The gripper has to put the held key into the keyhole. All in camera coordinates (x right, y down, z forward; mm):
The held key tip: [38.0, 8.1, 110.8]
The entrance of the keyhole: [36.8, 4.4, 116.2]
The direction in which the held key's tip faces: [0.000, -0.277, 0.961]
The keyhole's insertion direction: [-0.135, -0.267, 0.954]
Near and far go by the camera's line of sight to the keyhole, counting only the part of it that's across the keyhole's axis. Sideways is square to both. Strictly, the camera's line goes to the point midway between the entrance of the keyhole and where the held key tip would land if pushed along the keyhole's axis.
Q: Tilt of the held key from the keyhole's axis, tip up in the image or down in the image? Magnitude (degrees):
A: 4.8° up
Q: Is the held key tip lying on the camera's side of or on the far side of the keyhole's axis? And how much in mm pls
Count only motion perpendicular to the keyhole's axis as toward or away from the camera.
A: 1.6 mm to the far side
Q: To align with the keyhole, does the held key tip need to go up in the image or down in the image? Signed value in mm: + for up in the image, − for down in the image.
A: 1.5
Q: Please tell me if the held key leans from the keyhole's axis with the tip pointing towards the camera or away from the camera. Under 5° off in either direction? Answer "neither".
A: away
